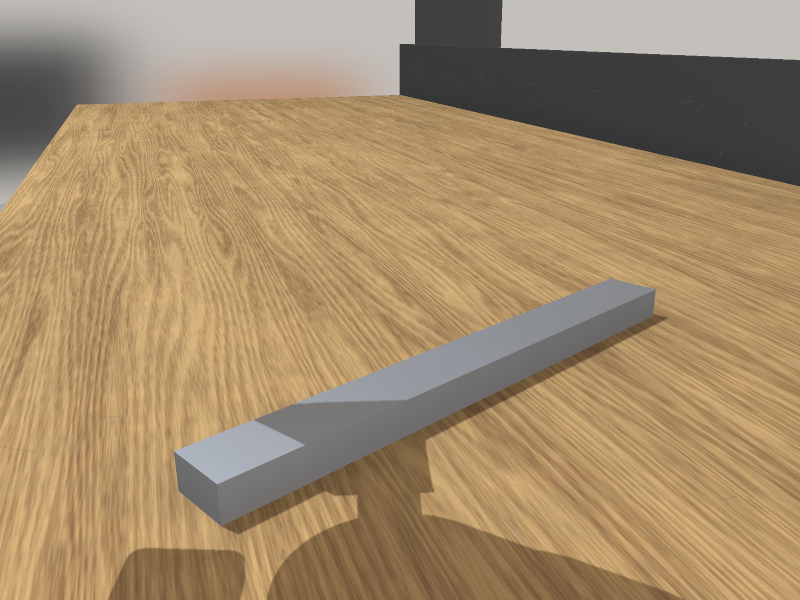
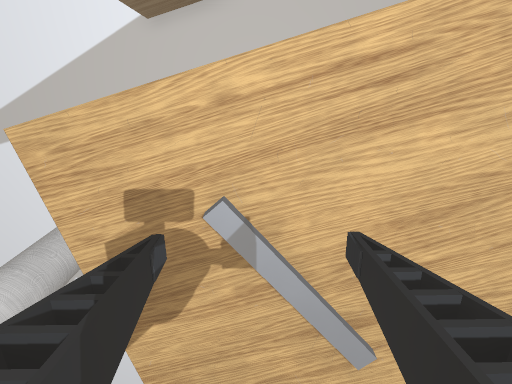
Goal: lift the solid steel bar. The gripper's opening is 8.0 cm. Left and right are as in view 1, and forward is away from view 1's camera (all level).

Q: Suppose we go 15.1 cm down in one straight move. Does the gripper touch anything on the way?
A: No.
